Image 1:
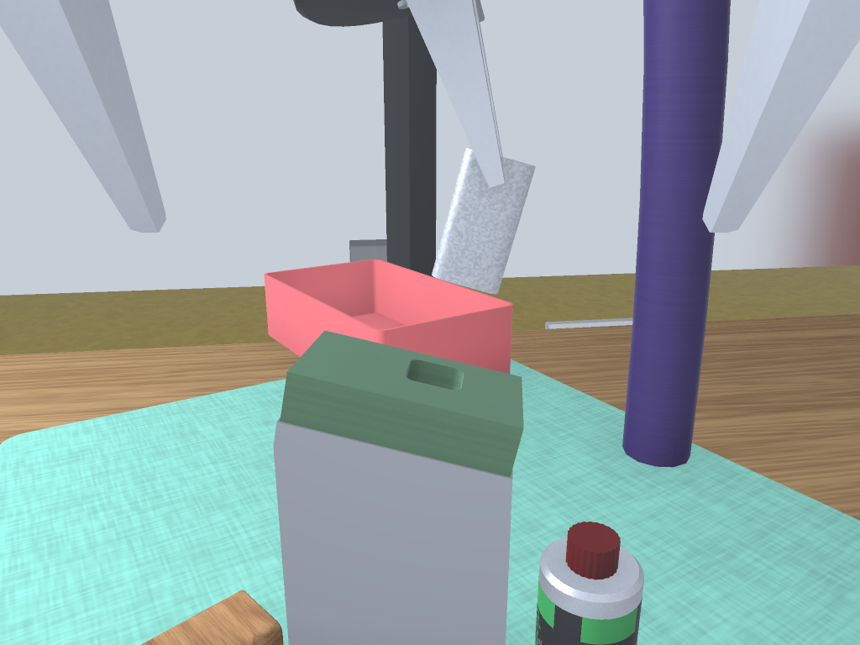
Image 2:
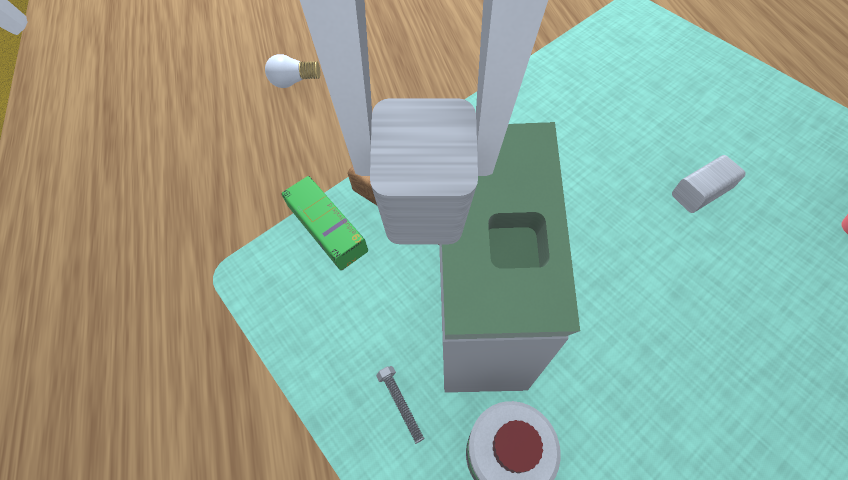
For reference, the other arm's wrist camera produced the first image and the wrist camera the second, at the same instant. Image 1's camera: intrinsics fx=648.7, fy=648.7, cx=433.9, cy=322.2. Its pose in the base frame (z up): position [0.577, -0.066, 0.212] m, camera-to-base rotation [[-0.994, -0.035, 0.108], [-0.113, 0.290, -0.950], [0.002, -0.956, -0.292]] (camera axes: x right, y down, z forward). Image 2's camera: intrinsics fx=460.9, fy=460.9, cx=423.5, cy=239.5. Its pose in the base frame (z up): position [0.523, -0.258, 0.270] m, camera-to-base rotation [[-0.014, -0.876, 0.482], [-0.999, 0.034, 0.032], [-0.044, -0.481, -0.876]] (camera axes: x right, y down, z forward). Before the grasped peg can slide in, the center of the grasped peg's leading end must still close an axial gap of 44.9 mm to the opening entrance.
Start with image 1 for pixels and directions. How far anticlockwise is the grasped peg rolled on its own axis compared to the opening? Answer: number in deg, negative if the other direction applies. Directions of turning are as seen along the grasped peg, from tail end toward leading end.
-1

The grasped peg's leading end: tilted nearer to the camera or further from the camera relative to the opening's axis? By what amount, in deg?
2 degrees nearer

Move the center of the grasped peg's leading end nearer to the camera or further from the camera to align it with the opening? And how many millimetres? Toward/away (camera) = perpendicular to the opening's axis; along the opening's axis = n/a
32.0 mm further

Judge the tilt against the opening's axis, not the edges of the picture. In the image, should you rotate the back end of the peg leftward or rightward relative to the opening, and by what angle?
Leftward, 3°

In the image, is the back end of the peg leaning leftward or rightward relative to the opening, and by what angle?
Rightward, 3°
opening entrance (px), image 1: (435, 374)
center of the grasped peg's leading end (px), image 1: (466, 279)
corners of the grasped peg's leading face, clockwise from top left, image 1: (438, 265), (499, 282), (497, 295), (430, 276)
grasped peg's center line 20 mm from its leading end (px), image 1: (485, 214)
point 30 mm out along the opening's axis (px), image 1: (452, 296)
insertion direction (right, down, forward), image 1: [-0.20, 0.93, 0.31]
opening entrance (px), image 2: (518, 239)
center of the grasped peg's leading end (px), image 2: (423, 207)
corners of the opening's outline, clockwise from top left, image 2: (487, 213), (544, 211), (550, 267), (491, 268)
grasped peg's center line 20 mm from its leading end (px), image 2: (423, 179)
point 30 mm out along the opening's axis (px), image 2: (534, 209)
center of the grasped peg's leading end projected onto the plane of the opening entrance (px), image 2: (429, 253)
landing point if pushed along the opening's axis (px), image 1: (435, 413)

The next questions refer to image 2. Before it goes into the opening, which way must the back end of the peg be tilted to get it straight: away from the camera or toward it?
The back end must be tilted 2° away from the camera.

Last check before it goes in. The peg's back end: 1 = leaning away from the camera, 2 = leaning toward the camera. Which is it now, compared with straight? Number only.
2
